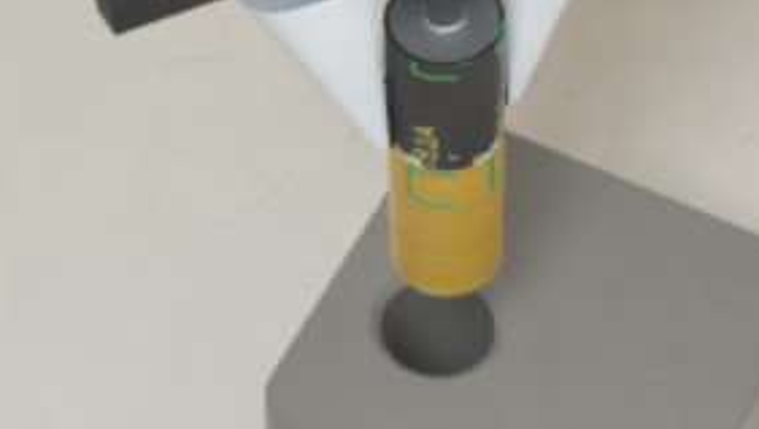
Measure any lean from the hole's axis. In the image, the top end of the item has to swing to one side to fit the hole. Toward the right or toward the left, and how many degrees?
Toward the right, 2°
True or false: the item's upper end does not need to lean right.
false
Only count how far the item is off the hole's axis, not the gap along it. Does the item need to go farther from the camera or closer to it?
Farther from the camera, by 2 mm.
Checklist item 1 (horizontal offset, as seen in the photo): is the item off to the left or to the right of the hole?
Right
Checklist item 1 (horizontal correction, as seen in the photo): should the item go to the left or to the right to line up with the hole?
Left
